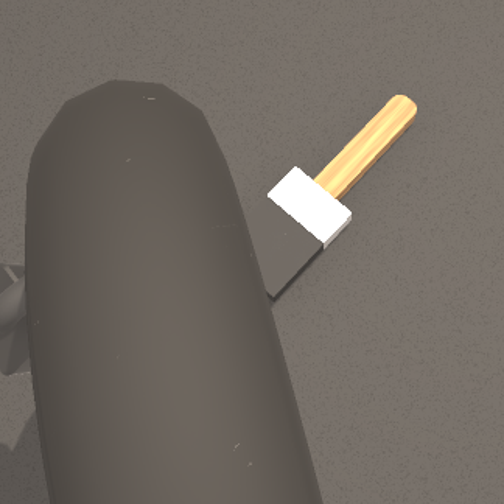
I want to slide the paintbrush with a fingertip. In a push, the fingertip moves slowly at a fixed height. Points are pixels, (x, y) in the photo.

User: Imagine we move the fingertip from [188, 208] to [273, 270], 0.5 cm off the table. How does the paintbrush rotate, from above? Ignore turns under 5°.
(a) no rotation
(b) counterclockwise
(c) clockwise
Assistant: b

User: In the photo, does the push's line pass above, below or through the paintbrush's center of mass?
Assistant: Below it

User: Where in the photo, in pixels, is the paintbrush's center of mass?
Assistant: [315, 201]
